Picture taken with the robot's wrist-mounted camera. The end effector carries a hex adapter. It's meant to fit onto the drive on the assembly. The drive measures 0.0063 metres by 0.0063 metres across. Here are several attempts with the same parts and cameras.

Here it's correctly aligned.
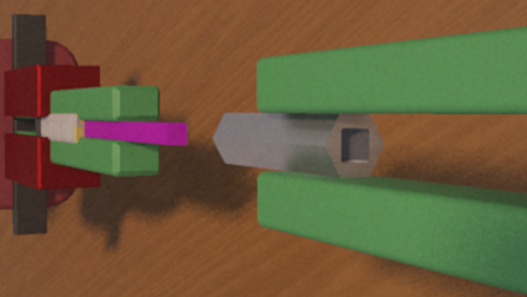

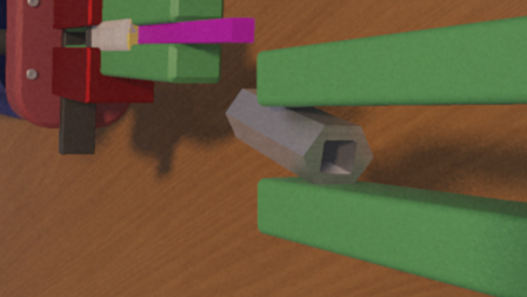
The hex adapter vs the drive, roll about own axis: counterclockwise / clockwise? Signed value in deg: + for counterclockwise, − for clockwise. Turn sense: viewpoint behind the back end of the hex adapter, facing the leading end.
0.0

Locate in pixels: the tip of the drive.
[243, 30]

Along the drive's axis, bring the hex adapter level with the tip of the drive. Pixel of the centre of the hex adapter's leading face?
[236, 110]
